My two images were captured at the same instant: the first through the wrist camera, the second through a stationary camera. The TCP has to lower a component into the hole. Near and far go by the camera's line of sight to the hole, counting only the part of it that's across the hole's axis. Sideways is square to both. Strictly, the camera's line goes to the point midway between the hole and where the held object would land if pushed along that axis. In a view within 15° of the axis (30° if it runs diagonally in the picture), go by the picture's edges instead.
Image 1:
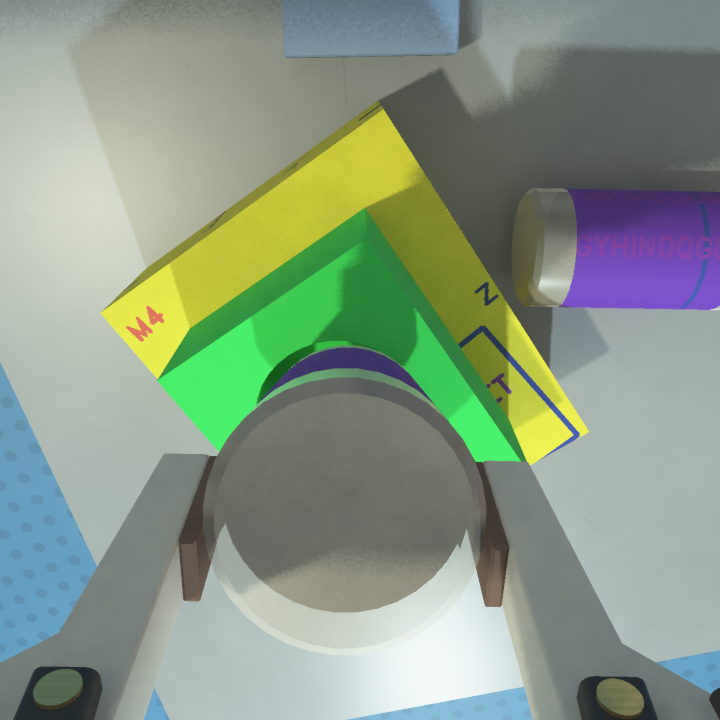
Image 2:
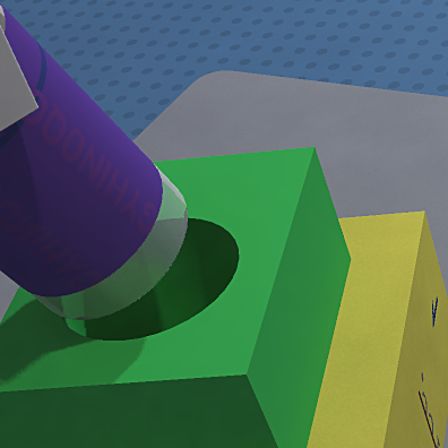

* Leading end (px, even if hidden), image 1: [347, 424]
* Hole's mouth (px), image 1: [338, 418]
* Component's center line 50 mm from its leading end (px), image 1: [346, 469]
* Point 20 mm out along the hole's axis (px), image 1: [336, 455]
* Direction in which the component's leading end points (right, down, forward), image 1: [-0.01, -0.08, 1.00]
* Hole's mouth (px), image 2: [149, 276]
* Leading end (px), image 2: [117, 250]
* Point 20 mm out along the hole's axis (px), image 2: [119, 212]
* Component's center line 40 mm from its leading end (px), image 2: [5, 148]
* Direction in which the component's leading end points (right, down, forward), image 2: [0.32, 0.52, 0.79]
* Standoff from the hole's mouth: 9.8 mm
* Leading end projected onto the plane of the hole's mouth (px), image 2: [132, 280]
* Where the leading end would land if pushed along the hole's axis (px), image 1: [347, 407]
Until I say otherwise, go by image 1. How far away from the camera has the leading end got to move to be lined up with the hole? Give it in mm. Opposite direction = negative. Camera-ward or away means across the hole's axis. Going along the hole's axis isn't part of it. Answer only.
3.4
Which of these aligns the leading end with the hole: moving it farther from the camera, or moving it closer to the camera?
Farther
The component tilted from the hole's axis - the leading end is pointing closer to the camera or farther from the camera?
Farther
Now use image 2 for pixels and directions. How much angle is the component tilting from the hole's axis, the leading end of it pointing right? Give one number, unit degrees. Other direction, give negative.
16
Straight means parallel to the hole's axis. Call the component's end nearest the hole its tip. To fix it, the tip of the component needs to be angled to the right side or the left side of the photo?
It needs to be angled to the left side.
